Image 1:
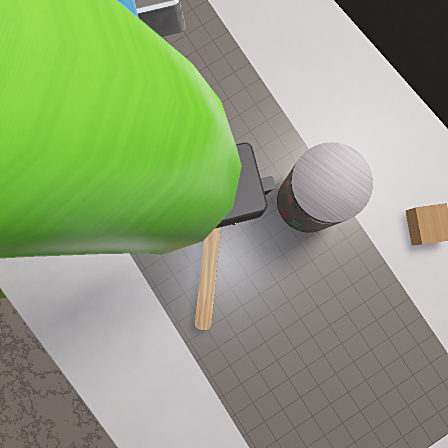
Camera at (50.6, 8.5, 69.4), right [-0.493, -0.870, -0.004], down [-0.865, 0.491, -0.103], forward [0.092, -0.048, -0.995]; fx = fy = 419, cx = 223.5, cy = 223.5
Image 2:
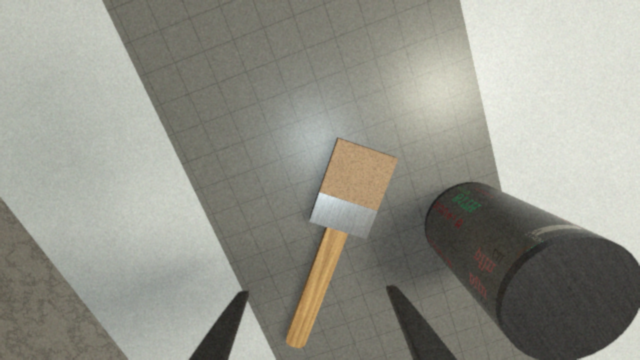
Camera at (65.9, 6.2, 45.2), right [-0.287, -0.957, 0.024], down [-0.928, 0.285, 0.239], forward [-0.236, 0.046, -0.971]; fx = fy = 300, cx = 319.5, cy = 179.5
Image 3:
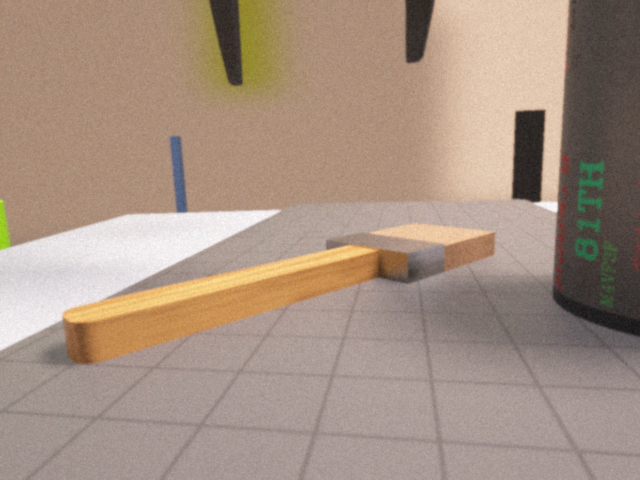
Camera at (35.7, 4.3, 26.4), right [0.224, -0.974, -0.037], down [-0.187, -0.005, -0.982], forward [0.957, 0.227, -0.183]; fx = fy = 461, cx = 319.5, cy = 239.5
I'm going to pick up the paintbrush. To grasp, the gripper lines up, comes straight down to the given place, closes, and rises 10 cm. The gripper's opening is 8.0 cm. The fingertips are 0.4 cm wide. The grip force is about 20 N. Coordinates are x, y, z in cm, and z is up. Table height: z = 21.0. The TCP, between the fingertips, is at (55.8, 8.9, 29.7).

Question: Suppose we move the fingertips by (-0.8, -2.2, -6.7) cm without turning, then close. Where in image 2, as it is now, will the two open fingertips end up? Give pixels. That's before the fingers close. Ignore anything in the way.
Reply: (296, 243) and (395, 240)

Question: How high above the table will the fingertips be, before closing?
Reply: 2.0 cm

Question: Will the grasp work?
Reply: No

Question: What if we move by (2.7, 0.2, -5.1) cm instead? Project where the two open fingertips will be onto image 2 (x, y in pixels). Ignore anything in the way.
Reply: (248, 220) and (357, 216)

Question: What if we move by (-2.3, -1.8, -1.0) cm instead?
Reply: (292, 305) and (418, 300)

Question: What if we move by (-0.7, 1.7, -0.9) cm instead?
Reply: (229, 301) and (358, 296)

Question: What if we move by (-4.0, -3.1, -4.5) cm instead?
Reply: (318, 290) and (423, 286)

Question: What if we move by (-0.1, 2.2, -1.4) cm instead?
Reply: (220, 290) and (347, 285)

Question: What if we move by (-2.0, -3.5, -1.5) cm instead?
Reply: (316, 290) and (440, 285)

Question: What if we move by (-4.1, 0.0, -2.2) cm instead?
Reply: (276, 323) and (392, 318)
